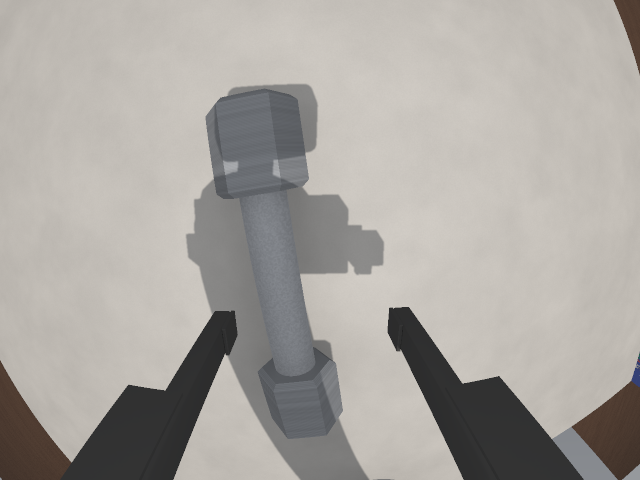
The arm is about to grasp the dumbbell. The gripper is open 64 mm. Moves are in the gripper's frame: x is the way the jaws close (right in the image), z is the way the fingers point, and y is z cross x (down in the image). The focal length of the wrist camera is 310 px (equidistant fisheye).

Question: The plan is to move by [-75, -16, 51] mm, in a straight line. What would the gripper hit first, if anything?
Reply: The dumbbell

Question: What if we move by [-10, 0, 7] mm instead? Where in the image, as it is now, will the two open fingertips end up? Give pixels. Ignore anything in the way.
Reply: [218, 316] and [362, 314]

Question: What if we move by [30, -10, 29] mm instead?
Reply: [306, 277] and [430, 273]

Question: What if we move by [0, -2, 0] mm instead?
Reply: [235, 319] and [388, 316]

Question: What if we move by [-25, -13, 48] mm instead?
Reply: [210, 262] and [323, 261]

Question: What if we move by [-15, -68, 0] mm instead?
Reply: [188, 157] and [355, 151]

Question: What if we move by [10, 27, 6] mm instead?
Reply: [267, 366] and [401, 361]

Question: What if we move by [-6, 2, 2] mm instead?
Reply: [223, 325] and [372, 324]
